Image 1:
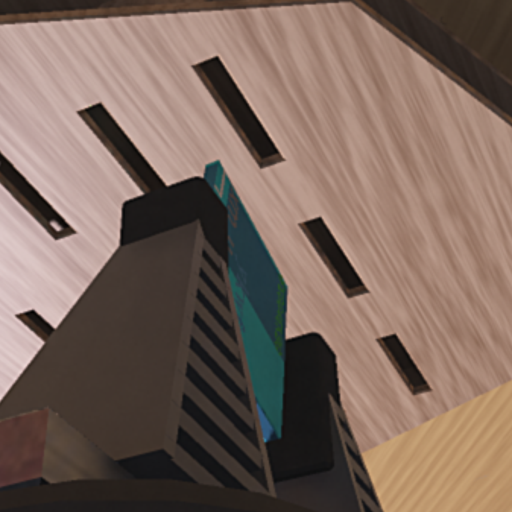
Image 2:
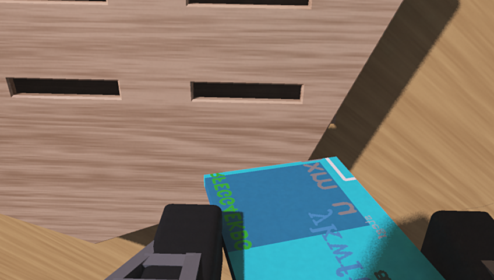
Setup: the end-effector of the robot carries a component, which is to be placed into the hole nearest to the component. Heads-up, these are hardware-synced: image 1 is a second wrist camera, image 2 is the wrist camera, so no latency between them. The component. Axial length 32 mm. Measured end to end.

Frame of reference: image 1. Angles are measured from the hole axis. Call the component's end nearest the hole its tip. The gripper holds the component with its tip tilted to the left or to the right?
The tip is tilted to the right.

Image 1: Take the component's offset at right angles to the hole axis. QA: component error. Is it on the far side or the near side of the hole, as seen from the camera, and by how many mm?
Near side, 6 mm

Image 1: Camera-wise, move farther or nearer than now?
Farther

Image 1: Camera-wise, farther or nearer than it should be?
Nearer

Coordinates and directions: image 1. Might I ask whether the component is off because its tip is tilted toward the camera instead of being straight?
No
